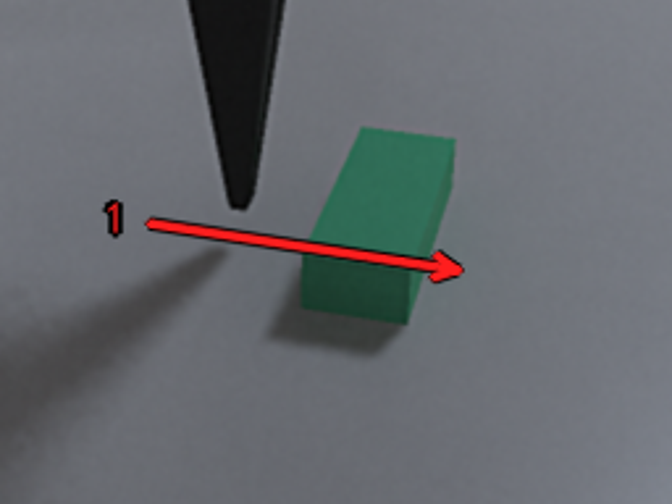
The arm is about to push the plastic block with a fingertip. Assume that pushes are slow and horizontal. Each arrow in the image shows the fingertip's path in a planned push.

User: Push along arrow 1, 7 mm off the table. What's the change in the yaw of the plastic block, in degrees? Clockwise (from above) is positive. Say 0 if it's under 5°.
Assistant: -50
